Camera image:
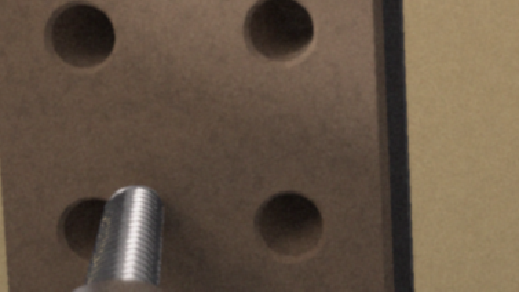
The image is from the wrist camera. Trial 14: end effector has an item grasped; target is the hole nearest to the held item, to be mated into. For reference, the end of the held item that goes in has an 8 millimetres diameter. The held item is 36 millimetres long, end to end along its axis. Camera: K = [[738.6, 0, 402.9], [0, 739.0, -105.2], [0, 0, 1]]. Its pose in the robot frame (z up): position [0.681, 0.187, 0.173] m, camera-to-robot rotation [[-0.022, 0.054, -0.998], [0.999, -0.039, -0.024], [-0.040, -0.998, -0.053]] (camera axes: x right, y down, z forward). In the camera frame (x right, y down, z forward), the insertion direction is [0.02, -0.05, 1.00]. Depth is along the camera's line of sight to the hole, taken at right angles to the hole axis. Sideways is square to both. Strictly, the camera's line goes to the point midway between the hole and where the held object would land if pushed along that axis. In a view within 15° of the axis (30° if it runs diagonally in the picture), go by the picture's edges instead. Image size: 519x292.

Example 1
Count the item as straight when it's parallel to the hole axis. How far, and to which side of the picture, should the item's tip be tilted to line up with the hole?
13° to the right
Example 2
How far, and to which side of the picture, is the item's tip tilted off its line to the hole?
13° to the left
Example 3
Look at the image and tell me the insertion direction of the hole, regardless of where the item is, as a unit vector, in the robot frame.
[-1.00, 0.00, 0.00]
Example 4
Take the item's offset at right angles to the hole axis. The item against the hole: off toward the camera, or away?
toward the camera
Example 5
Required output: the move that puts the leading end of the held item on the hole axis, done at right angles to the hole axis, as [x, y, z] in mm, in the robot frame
[0.0, -6.3, -3.3]
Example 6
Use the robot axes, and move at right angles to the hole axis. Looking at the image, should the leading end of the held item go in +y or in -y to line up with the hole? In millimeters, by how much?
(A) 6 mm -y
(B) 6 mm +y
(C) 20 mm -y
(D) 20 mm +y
A
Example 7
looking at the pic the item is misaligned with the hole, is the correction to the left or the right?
to the left
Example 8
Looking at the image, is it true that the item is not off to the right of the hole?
No
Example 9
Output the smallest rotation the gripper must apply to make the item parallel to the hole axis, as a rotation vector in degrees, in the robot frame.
[0, -1, -17]
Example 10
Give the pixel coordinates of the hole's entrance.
(93, 232)
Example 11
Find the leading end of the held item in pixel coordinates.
(134, 212)
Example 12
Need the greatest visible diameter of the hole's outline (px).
64 px
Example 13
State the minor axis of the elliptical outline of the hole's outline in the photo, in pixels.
62 px
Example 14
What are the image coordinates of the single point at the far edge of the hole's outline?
(73, 256)
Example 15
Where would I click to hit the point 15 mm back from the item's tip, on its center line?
(123, 273)
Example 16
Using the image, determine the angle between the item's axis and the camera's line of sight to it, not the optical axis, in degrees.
26°
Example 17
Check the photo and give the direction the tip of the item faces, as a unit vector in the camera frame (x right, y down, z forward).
[-0.27, -0.06, 0.96]
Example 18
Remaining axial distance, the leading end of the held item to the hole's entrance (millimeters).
1 mm
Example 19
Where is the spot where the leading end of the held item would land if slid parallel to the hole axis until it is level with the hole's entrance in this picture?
(137, 208)
